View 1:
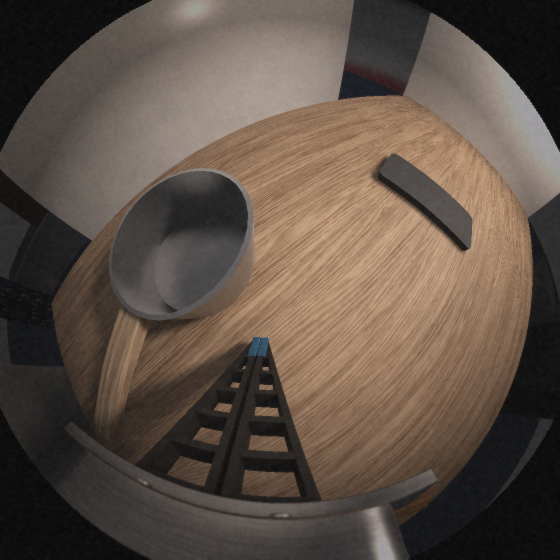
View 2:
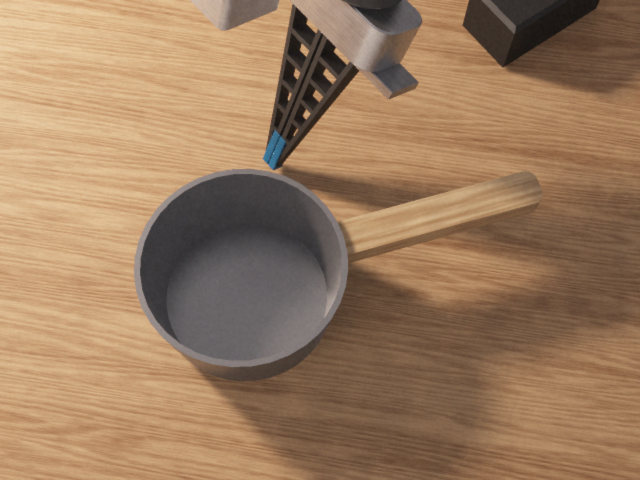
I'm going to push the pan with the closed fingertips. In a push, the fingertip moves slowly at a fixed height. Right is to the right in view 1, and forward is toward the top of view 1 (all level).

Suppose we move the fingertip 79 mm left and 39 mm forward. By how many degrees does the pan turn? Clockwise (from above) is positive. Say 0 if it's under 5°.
29

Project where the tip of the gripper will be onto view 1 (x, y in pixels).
[175, 291]

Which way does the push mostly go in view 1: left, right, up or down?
left

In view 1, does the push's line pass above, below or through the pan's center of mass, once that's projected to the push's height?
Below it
